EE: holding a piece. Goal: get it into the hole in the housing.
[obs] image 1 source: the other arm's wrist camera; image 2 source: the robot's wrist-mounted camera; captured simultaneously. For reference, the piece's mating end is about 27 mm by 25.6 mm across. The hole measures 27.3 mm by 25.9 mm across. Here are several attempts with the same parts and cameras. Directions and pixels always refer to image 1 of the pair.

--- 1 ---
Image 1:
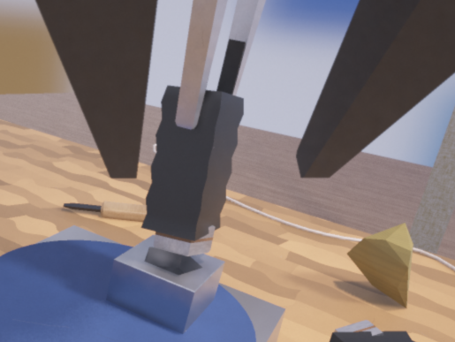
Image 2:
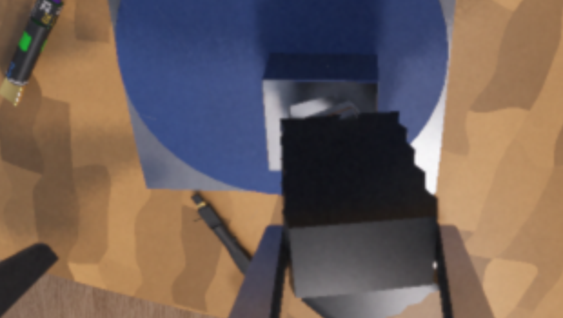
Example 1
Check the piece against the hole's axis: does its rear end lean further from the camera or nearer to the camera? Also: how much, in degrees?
further, 9.1°
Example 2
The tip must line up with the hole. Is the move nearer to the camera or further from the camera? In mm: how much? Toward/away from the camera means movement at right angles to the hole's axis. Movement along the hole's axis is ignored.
nearer, 6 mm
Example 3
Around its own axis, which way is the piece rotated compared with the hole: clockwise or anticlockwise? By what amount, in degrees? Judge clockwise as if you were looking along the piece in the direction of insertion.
anticlockwise, 1.3°
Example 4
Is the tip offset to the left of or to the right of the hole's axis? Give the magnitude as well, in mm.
right, 2 mm

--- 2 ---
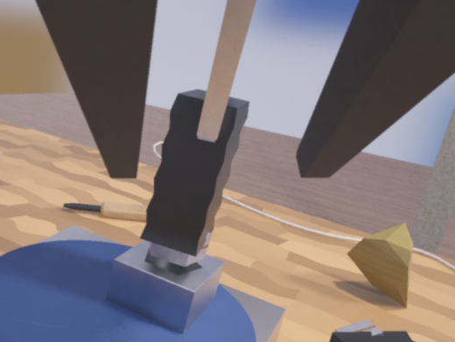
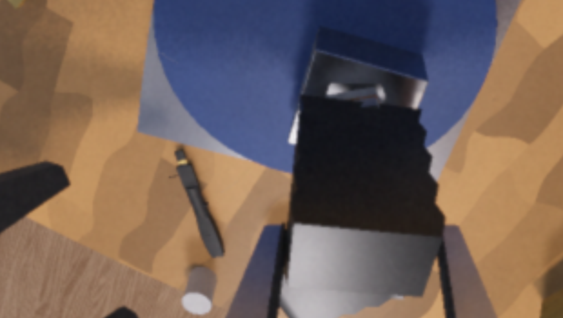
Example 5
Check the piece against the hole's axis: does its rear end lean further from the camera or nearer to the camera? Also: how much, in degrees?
further, 1.9°
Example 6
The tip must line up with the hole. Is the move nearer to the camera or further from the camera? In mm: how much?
0 mm
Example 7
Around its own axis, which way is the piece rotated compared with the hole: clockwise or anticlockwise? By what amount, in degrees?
anticlockwise, 8.5°
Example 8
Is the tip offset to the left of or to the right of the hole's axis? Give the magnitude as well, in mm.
0 mm

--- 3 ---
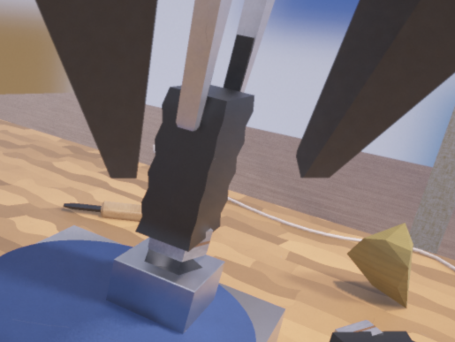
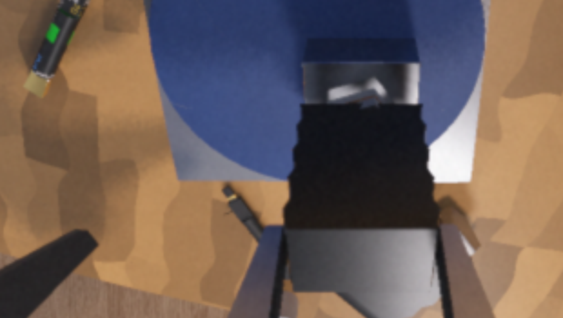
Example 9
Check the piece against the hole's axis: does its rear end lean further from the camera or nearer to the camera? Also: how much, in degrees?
0.0°
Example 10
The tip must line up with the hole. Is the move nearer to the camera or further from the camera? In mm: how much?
0 mm
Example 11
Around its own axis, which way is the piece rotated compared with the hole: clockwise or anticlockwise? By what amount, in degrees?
0.0°
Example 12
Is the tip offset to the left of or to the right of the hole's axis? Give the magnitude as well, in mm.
0 mm

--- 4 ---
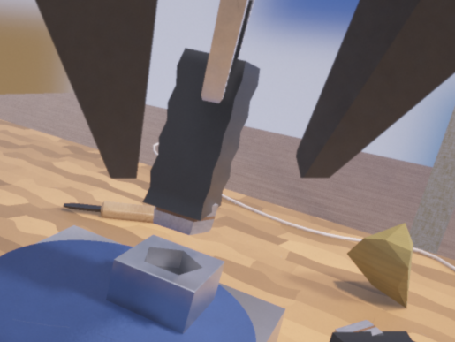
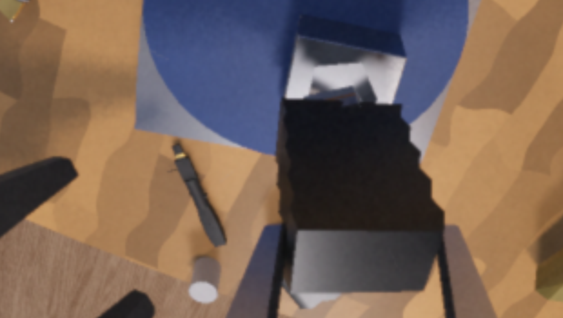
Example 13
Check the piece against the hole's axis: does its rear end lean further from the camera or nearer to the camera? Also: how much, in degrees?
further, 5.8°
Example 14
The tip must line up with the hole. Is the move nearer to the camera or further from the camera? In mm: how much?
further, 3 mm
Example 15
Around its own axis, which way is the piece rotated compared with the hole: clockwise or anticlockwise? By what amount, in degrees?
anticlockwise, 5.2°
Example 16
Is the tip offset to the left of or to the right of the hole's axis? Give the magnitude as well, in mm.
left, 1 mm

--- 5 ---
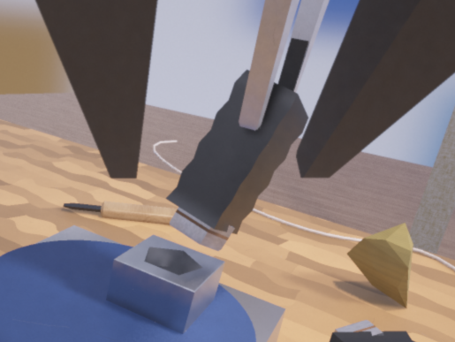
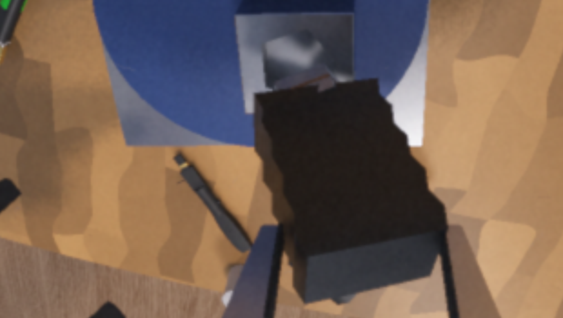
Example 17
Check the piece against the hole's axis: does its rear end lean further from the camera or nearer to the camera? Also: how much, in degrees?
further, 14.1°
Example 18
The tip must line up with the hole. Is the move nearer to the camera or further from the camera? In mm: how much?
nearer, 3 mm
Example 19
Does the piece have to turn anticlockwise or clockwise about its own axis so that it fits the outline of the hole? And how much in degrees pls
anticlockwise, 4.7°
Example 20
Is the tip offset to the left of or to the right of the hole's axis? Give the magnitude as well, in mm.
right, 6 mm
